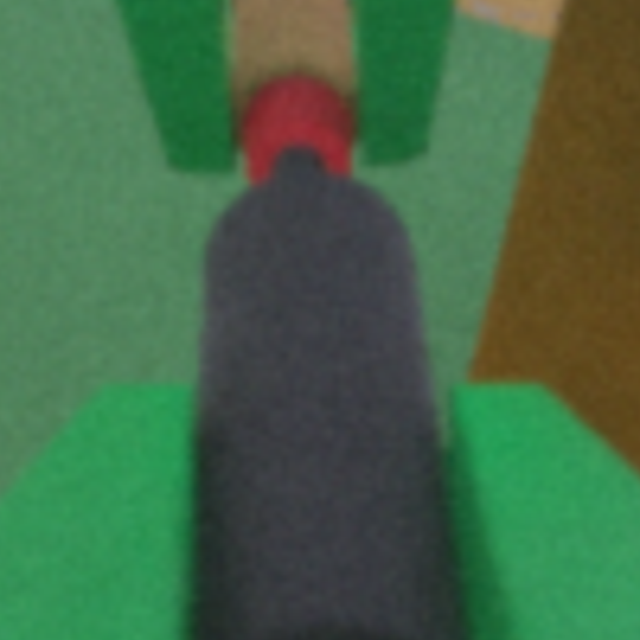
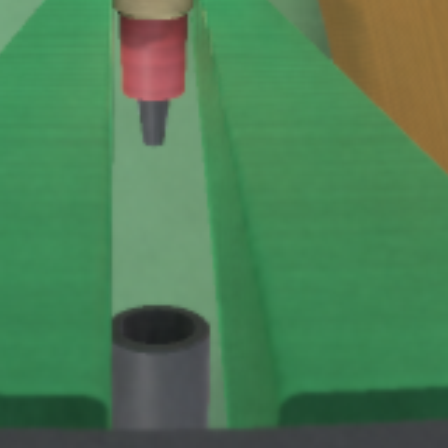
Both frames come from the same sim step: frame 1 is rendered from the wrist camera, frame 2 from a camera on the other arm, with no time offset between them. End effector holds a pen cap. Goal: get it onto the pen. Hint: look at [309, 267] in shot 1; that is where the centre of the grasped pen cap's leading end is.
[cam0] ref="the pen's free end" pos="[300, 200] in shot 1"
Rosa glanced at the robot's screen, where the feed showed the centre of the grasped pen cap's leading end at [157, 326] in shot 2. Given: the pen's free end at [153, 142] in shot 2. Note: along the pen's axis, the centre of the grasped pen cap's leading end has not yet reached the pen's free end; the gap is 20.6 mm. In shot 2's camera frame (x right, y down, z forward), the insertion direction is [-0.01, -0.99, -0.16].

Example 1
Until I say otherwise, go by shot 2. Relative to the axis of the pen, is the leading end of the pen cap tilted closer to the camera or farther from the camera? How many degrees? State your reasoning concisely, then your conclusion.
Leading end at [157, 326]
10 mm back along its center line: [157, 404]
If it were straight, that would be at [157, 404]
The difference has a component of 0.0 px farther from the camera
At about 4.38 px/mm, that's 0.0 / 4.38 = 0.0 mm
Its tail end leans asin(0.0 / 10) = 0° that way
Answer: 0°
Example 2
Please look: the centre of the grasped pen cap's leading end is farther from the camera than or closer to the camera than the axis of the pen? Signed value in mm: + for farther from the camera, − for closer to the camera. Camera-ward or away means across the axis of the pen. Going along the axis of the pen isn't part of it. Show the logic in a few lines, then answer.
Shot 2: leading end at [157, 326], pen at [153, 142]
Shot 1: leading end at [309, 267], pen at [300, 200]
Let g be the gap along the axis, d the offset away from shot 2's camera, and s the offset to the right in shot 2
s ≈ 0.4 mm
In shot 2 it looks 20.5 mm out along the axis: 0.94 g - 0.33 d = 20.5
In shot 1 it looks 3.7 mm out along the axis: 0.33 g + 0.94 d - 0.03 s = 3.7
Solving: g = 20.6 mm, d = -3.3 mm
Answer: -3.3
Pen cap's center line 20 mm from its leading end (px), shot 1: [316, 411]
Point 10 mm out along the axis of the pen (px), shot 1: [303, 257]
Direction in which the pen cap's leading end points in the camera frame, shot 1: [-0.01, -0.34, 0.94]
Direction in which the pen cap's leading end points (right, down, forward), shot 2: [-0.01, -0.99, -0.16]
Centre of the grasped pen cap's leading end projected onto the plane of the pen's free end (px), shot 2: [157, 153]
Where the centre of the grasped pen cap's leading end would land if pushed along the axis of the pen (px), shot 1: [302, 149]
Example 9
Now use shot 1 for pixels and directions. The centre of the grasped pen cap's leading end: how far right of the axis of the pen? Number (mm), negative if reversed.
0.3
